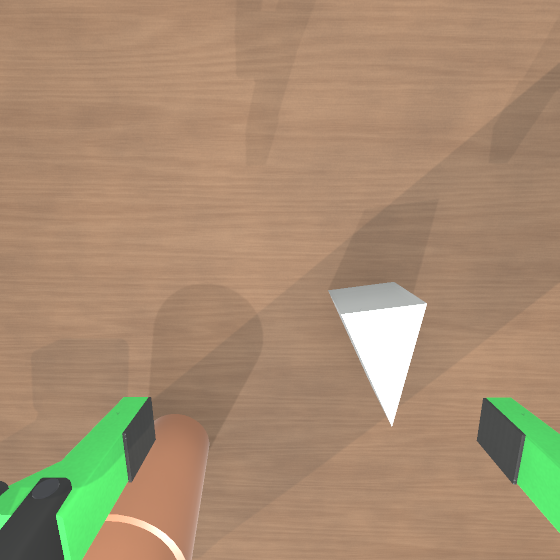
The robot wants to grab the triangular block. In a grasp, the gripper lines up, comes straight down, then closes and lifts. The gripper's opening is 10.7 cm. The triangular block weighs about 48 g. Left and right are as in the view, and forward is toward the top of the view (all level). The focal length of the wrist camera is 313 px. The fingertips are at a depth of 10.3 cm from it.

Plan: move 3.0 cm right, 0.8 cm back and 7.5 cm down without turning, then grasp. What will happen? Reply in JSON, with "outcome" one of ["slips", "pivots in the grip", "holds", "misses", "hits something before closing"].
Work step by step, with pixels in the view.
Open fingertips: (260, 345) and (450, 345)
Their height above the table: 1.5 cm
Way in: clear.
The fingers overlap it by 2.9 cm from their tips.
Width at the pads: 2.3 cm
Once gripped, the pads press on it about 15° from head-on.
Weight: about 48 g
Center of mass: (373, 332), 1.0 cm horizontally from the middle of where it's gripped
The pads can hold that.
Answer: {"outcome": "holds"}
